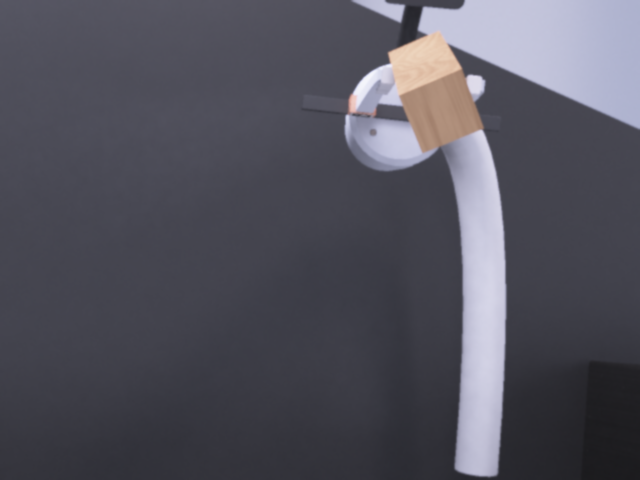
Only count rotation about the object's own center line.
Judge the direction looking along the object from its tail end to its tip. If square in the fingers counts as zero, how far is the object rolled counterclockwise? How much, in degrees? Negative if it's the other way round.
-30
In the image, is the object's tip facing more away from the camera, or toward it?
toward
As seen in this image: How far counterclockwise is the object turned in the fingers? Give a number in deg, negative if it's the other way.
+30
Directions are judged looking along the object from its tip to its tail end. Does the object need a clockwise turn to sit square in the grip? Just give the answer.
yes
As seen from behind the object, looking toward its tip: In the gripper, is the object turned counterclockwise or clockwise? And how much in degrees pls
30° clockwise
